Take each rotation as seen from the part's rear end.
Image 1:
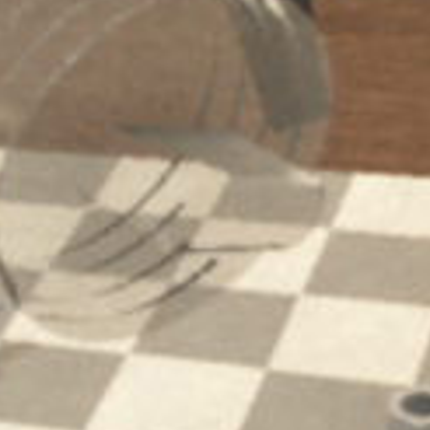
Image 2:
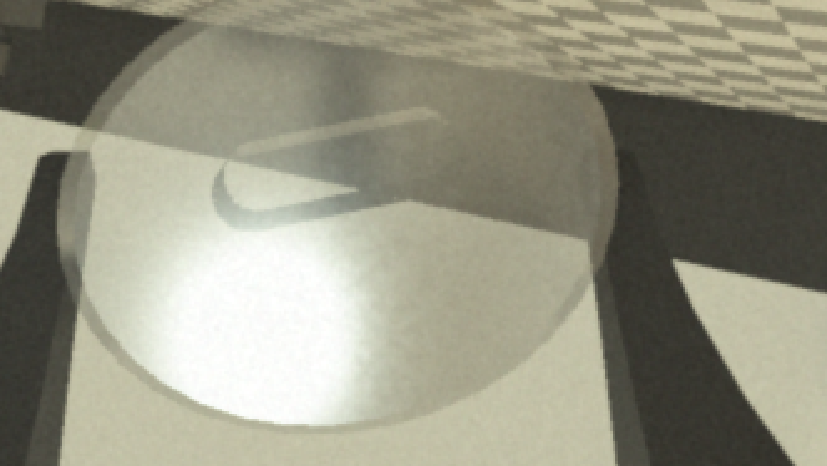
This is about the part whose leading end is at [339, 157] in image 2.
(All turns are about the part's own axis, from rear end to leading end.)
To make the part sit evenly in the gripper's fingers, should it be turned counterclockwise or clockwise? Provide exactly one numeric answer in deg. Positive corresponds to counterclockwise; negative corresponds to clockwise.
-11.5
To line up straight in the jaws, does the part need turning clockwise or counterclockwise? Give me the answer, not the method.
Clockwise
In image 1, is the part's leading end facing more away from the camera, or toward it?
Toward
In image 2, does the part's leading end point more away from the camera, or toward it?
Away
